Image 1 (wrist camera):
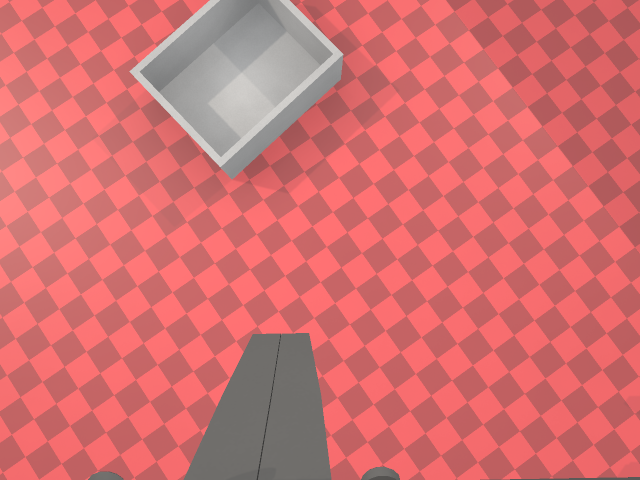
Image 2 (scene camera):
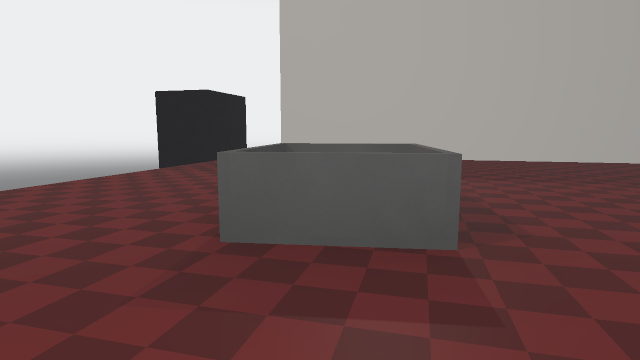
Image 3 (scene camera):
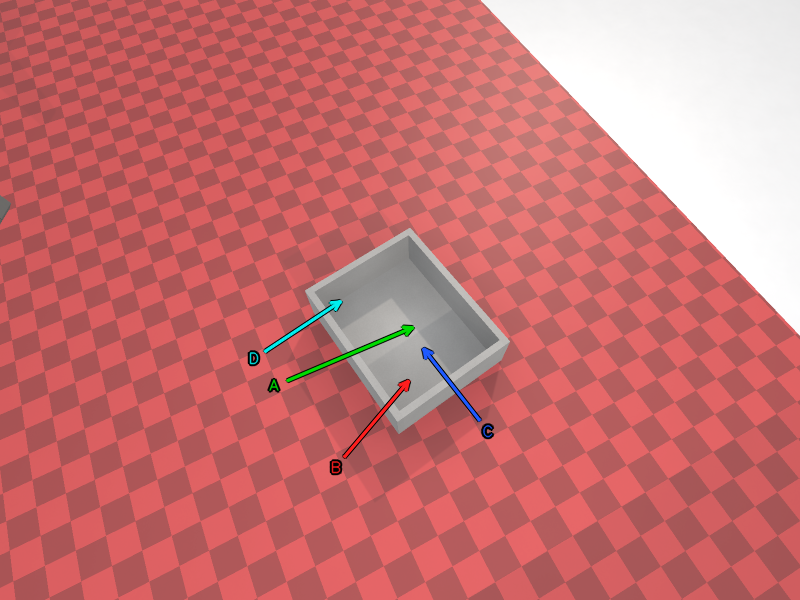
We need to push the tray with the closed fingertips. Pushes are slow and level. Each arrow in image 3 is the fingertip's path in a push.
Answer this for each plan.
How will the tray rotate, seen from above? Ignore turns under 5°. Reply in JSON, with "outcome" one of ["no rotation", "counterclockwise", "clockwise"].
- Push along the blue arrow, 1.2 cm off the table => {"outcome": "no rotation"}
